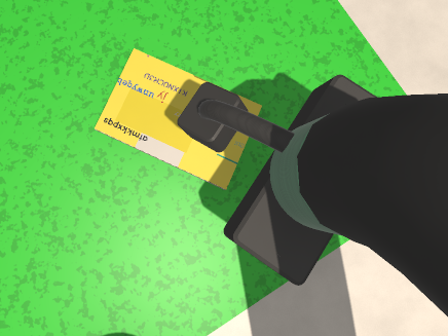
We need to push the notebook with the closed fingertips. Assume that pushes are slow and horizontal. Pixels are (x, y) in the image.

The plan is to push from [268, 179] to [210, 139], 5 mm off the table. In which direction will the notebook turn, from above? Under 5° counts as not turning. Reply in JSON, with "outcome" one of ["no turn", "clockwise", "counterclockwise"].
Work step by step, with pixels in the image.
In the image, it goes mostly left.
The center of mass is at [178, 118].
The push's line passes through the center of mass.
Pushing left, through the center of mass, slides it with almost no turn.
Answer: {"outcome": "no turn"}
